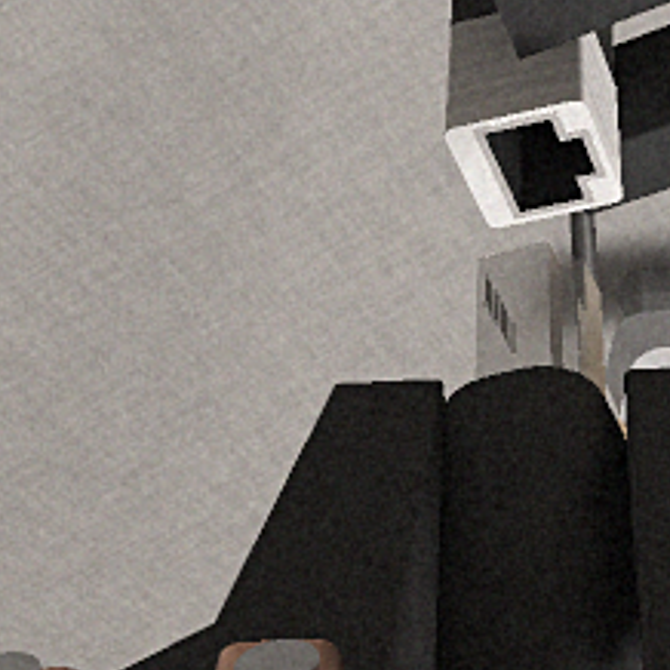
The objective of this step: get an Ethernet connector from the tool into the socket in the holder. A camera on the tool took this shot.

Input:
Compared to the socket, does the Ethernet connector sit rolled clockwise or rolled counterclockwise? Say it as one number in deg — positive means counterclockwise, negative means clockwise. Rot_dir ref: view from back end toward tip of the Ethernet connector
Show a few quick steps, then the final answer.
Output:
Across its tip, its midline runs from (488,298) to (580,276)
Matched to the socket, that would run from (488,297) to (580,277)
So it's rolled about 2° counterclockwise
Answer: +2

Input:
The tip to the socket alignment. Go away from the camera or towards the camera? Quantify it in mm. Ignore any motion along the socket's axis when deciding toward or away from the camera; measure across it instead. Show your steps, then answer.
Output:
Tip at (534,287), socket at (535,166)
Gap along the axis ≈ 19.7 mm
Pushed straight in, it lands at (534,134)
Its miss has a component of 32.3 px towards the camera
Scale that way ≈ 7.03 px/mm
Offset = 32.3 / 7.03 = 4.6 mm
Answer: 4.6 mm away

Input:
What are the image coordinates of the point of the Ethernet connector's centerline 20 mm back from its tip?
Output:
(537,475)

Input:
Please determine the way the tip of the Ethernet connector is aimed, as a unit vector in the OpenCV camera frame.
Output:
[-0.02, -0.70, 0.72]

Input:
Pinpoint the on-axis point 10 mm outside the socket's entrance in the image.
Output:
(535,240)

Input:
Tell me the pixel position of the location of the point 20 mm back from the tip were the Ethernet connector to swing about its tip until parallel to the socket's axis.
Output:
(534,475)

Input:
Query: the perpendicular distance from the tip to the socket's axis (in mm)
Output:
4.6
